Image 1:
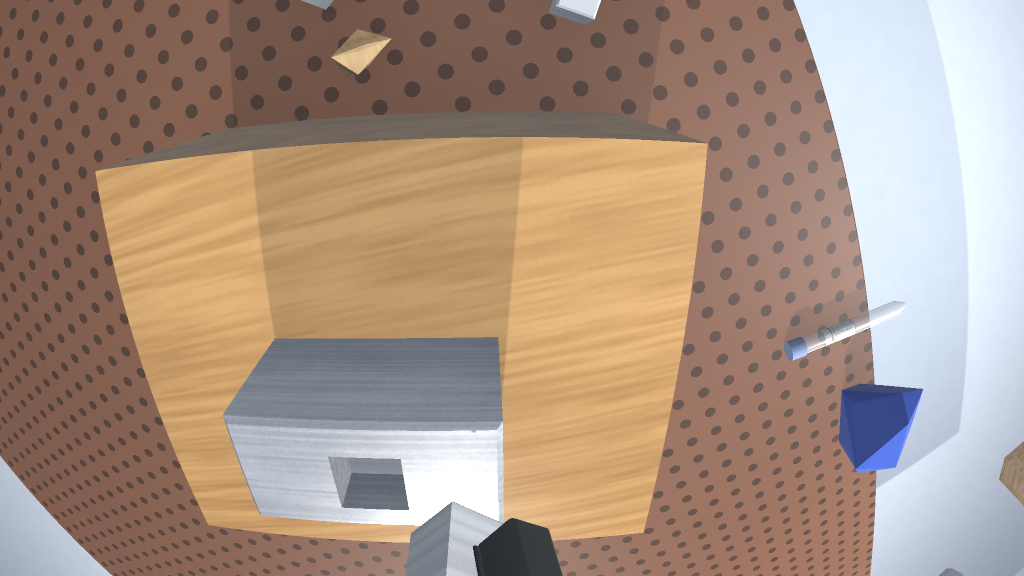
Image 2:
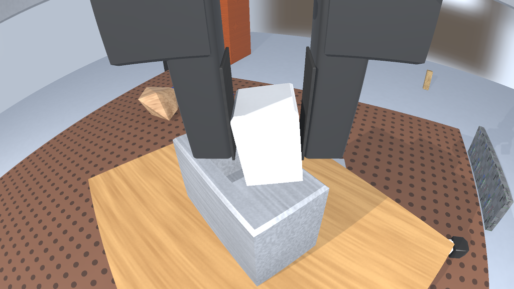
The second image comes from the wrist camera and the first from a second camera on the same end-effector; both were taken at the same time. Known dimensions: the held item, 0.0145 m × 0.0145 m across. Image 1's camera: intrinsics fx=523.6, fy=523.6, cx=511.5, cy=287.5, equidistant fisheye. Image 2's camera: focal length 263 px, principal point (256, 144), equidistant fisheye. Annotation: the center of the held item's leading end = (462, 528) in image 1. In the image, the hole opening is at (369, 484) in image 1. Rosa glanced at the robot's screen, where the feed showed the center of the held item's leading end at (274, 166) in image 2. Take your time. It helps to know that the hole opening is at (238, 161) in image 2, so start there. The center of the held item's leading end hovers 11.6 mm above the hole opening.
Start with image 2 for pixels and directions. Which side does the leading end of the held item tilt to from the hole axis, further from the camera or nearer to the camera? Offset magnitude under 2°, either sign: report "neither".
Further
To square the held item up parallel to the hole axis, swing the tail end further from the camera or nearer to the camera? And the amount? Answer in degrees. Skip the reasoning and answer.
Further, 3°
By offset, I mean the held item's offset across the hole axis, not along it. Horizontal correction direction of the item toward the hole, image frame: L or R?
L
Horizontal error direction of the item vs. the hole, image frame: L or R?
R
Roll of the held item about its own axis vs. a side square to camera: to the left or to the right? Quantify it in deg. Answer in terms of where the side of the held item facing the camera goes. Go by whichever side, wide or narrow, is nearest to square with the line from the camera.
Left, 5°
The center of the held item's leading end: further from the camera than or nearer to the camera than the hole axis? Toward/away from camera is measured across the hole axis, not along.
Nearer
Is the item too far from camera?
No
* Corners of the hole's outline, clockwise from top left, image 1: (327, 456), (400, 458), (409, 510), (341, 507)
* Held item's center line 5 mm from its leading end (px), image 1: (461, 549)
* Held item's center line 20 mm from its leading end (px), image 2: (264, 104)
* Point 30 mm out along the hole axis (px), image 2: (232, 82)
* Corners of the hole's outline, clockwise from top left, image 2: (209, 159), (244, 143), (269, 163), (232, 182)
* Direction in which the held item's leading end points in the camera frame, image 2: [0.15, 0.77, 0.62]
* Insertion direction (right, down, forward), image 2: [0.03, 0.81, 0.59]
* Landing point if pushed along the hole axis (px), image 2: (273, 194)
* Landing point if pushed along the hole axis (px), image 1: (463, 487)
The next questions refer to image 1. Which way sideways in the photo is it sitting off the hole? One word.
right
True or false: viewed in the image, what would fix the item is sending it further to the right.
False
